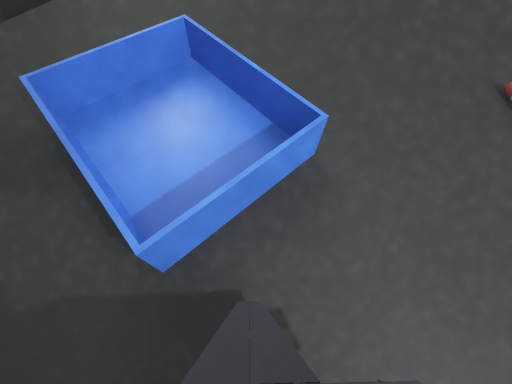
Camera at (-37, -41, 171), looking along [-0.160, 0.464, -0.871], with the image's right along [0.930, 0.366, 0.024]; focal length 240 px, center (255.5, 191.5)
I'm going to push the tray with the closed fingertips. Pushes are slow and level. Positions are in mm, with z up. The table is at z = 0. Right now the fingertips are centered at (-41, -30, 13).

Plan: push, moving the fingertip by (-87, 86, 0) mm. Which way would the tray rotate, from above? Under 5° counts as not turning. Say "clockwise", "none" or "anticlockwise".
none

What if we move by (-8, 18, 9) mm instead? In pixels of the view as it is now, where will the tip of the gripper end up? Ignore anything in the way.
(248, 267)

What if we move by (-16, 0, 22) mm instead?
(220, 289)

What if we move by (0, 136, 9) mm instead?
(311, 134)
